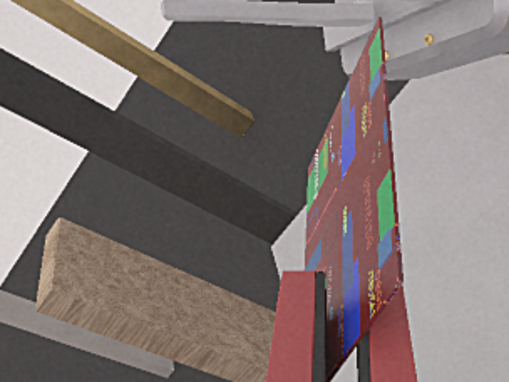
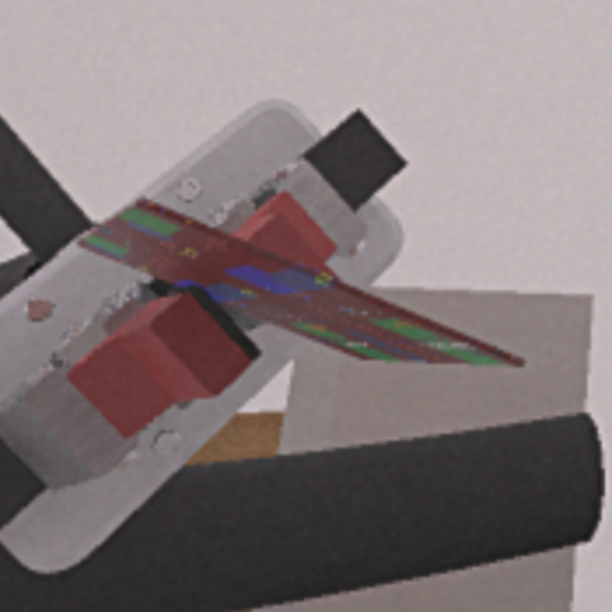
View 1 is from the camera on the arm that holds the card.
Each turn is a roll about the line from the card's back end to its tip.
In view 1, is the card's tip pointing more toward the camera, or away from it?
away
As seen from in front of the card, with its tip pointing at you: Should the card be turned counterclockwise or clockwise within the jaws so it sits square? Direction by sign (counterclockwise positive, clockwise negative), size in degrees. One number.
-21
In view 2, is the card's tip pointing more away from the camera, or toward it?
toward
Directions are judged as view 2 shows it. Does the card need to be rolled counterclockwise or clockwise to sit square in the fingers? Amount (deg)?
clockwise, 21°
